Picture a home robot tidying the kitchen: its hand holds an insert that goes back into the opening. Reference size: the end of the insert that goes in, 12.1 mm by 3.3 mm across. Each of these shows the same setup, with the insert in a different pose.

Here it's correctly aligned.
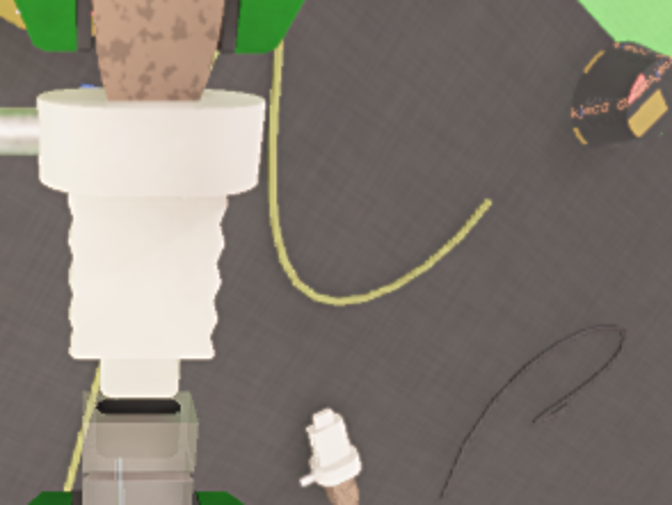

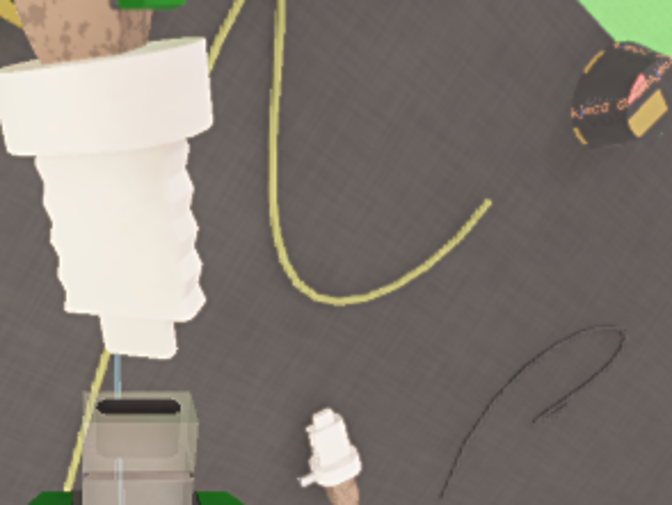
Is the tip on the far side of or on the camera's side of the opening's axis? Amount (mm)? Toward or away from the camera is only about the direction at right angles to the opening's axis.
far side, 3 mm

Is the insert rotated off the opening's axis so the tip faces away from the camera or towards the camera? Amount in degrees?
away, 1 degree
